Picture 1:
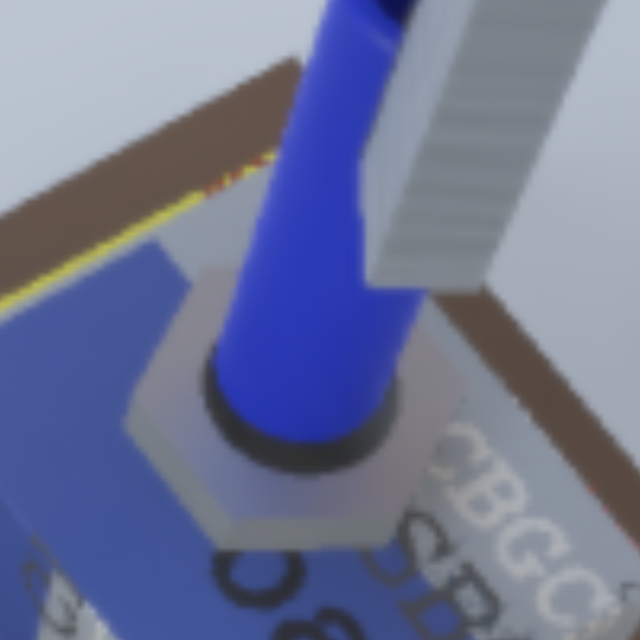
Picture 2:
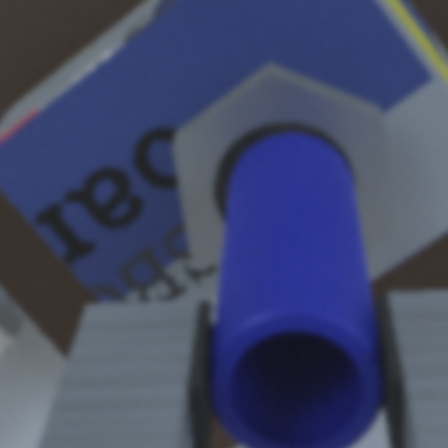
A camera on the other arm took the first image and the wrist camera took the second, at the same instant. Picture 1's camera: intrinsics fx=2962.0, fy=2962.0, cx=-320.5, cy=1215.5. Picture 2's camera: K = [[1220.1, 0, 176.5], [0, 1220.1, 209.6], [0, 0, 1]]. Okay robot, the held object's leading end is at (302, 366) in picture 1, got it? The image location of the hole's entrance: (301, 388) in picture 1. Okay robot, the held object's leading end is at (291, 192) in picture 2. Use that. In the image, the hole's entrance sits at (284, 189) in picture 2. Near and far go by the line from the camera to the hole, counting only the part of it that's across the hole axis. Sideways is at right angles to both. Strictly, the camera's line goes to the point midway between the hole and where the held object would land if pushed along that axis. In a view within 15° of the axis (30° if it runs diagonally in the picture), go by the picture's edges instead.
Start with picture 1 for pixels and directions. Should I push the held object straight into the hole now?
Yes. It's lined up and straight, so guide it straight in.
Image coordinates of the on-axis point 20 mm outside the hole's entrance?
(345, 269)
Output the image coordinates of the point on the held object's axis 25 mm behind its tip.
(358, 211)
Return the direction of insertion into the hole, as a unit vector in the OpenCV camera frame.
[-0.01, 0.31, 0.95]
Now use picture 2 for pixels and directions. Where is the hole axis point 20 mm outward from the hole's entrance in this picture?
(284, 243)
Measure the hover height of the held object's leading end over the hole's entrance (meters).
0.002 m
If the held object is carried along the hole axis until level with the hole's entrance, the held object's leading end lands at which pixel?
(291, 186)
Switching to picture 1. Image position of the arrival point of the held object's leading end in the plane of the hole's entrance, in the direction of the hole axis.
(296, 380)
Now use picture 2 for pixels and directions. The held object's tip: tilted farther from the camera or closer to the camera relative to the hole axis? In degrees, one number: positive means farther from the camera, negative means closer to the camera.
0
